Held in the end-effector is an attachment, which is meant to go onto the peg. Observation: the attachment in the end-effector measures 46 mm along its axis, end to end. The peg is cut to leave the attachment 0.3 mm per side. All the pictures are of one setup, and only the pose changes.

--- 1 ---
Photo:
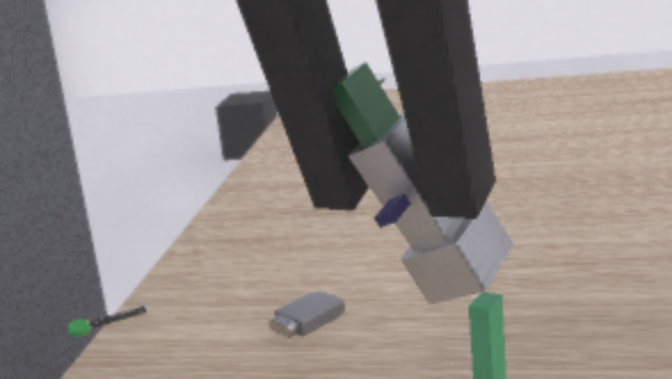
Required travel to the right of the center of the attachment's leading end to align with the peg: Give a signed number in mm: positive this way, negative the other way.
2.3
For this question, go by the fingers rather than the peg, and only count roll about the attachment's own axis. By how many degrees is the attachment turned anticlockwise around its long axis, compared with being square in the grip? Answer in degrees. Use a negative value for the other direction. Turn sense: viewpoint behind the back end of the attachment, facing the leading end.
-2
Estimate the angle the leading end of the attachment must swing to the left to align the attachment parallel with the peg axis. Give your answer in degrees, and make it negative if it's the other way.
26
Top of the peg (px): (485, 300)
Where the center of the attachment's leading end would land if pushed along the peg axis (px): (473, 301)

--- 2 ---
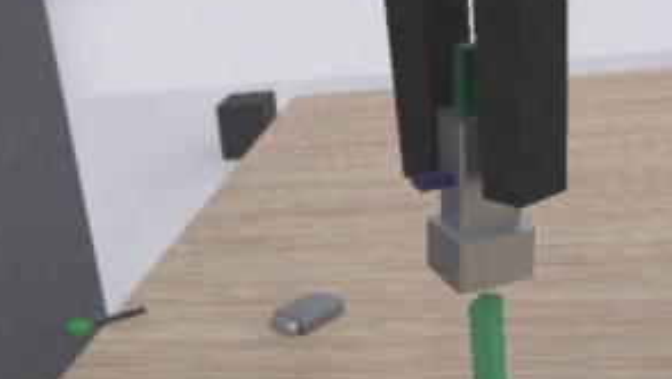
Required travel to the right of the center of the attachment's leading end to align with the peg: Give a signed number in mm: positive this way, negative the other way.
0.9
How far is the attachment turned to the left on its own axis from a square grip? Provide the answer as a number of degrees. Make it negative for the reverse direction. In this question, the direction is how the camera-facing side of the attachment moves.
16
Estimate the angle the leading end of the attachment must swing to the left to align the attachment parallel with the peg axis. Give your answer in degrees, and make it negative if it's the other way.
-4
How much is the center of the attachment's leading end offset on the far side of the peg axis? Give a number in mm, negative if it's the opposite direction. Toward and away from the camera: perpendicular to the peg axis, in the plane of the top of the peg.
2.4
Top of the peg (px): (485, 300)
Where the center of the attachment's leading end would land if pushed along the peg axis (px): (480, 295)

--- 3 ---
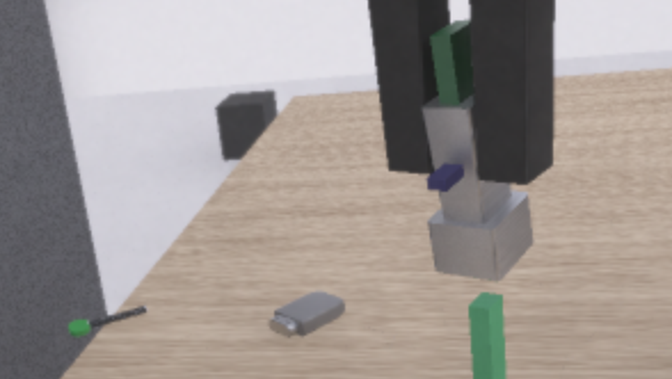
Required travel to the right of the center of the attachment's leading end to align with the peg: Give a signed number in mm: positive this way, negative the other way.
-0.3
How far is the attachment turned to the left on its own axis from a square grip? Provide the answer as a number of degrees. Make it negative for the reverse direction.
0
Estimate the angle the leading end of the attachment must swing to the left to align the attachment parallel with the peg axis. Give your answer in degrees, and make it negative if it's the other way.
4
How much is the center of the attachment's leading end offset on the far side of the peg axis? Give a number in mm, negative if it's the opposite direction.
1.4
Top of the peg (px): (485, 300)
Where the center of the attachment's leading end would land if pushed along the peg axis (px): (487, 297)

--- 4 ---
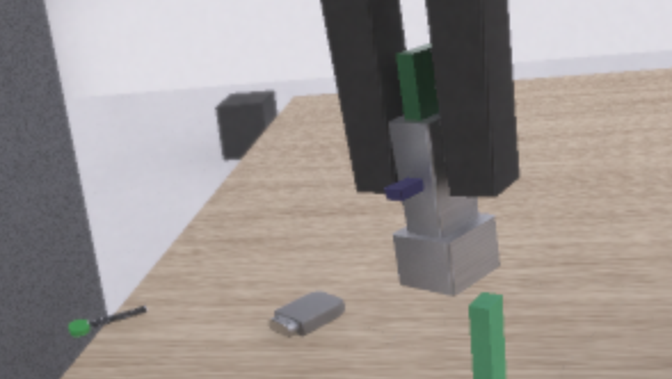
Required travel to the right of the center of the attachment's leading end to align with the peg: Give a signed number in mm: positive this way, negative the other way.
6.5
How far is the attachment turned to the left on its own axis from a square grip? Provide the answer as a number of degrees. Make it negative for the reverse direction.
10
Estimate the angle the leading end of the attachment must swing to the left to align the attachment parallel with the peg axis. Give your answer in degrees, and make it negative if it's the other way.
3
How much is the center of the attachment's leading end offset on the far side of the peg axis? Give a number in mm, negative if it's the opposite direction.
3.2
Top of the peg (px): (485, 300)
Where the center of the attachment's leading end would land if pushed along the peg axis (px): (451, 294)

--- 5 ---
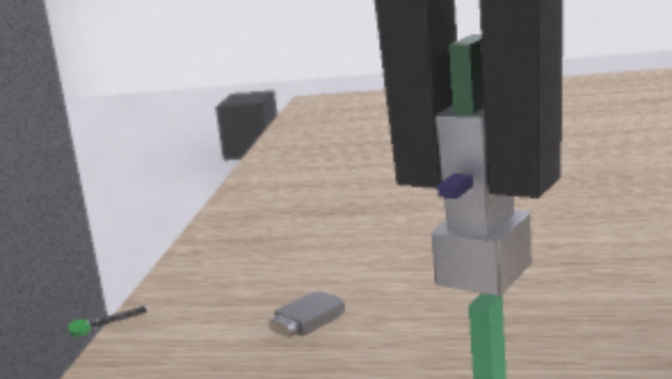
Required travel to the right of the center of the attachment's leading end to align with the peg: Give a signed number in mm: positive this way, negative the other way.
0.0
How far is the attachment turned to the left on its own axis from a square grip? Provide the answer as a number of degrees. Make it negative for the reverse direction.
0
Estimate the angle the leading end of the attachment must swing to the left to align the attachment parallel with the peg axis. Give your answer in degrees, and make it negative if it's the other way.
0
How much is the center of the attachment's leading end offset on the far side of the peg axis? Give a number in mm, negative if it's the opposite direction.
0.0
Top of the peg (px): (485, 300)
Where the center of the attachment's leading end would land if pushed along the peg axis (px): (485, 300)

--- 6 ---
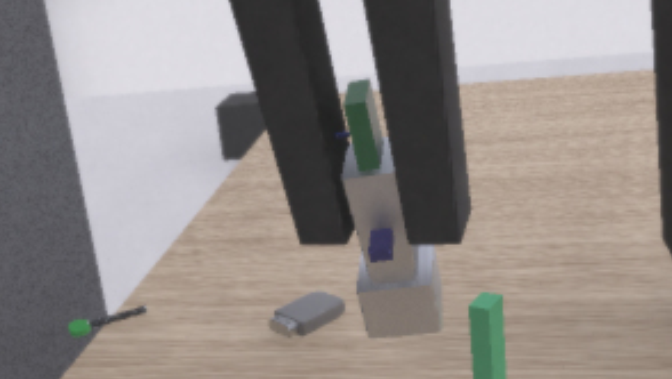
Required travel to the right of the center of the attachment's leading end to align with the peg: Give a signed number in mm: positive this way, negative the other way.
15.2
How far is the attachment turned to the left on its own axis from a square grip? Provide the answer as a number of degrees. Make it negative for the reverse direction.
-11
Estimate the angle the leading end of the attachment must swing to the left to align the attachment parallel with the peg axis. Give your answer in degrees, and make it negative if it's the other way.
6
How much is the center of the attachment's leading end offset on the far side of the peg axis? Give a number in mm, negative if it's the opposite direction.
-6.8
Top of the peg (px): (485, 300)
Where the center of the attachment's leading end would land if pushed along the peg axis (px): (406, 319)

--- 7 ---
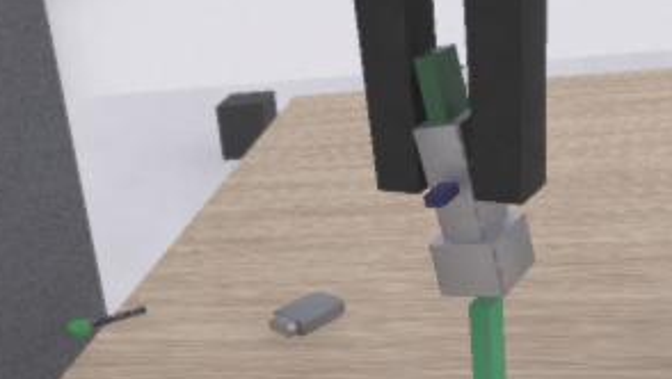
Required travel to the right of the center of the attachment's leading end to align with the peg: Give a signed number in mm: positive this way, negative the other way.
-0.9
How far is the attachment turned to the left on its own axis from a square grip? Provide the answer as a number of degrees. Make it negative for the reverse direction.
0
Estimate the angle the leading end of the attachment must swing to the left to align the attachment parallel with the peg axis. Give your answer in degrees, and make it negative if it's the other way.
9
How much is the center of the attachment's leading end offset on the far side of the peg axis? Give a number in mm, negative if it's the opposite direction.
0.9
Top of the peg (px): (485, 300)
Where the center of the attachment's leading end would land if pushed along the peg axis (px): (490, 298)

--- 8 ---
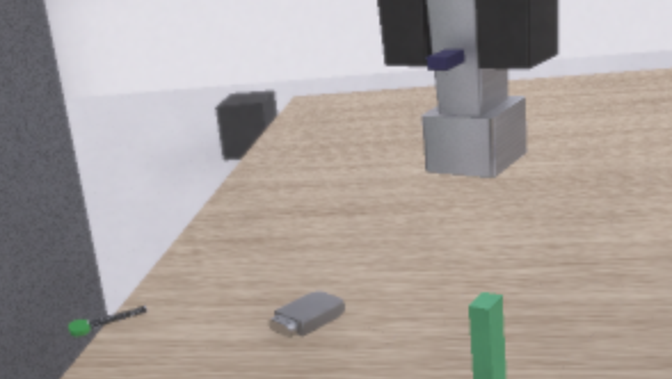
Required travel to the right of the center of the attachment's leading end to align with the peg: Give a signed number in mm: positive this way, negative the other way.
0.1
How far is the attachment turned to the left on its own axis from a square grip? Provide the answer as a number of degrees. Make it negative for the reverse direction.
-4
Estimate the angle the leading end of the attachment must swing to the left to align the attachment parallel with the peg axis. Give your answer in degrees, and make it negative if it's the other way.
0
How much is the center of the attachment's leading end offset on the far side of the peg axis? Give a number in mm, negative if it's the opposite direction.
-0.2
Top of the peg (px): (485, 300)
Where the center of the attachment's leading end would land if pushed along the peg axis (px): (485, 300)
